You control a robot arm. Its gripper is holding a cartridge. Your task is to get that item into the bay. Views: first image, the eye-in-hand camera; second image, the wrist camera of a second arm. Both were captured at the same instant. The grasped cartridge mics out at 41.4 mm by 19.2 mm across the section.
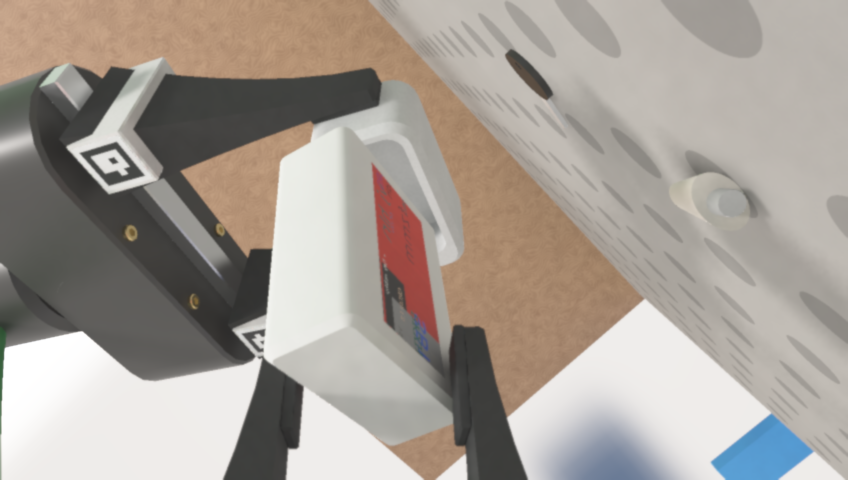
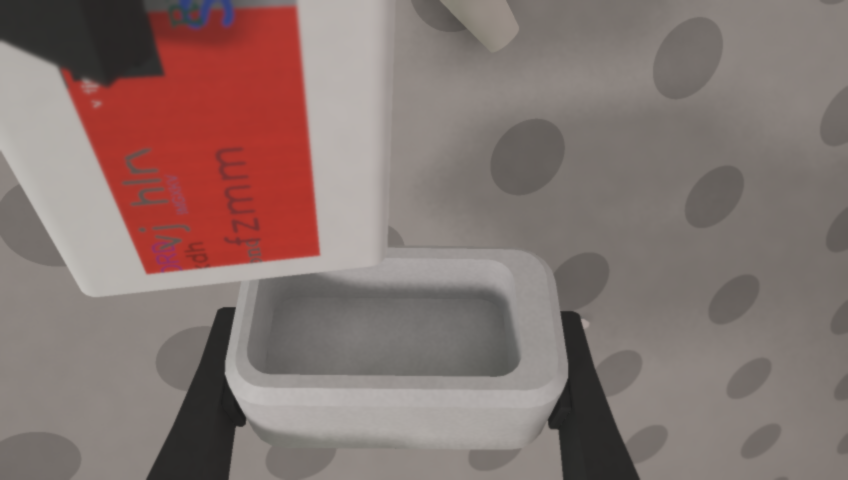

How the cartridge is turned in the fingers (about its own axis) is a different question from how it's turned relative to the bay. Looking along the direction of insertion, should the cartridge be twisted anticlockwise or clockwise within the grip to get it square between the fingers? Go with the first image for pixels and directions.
clockwise
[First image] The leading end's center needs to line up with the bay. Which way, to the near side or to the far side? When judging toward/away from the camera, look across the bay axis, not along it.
far side
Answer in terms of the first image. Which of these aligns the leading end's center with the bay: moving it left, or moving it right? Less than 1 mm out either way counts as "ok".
right
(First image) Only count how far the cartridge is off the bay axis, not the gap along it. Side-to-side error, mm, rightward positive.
-7.0 mm
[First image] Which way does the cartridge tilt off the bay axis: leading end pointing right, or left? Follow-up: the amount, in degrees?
left, 5°
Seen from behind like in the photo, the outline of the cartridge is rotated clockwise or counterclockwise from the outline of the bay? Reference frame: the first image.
counterclockwise
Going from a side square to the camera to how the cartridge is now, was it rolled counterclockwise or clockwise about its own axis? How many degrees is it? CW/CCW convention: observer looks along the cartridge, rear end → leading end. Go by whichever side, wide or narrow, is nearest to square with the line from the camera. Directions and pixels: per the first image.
counterclockwise, 31°
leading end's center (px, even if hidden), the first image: (362, 197)
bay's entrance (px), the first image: (388, 207)
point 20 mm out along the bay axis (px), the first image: (386, 258)
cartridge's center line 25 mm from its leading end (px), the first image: (366, 274)
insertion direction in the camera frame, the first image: [-0.01, -0.70, 0.72]
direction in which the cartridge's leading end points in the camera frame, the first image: [-0.10, -0.70, 0.71]
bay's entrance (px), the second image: (386, 313)
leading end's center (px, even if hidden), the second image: (240, 235)
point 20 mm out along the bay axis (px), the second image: (383, 244)
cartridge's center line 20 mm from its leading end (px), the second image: (216, 129)
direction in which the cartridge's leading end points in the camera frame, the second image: [-0.06, 0.66, 0.75]
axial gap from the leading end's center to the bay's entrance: 19.1 mm
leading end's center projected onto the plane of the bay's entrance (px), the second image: (263, 302)
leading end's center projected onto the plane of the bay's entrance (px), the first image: (366, 149)
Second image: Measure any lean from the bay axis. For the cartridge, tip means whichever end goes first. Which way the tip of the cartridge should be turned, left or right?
It should be turned to the right.
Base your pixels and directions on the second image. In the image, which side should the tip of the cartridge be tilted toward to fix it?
Right
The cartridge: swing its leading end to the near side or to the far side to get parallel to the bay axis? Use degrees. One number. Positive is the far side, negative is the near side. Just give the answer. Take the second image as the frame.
4
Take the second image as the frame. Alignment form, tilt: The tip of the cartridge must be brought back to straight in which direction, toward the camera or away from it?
The tip must be brought back 4° away from the camera.
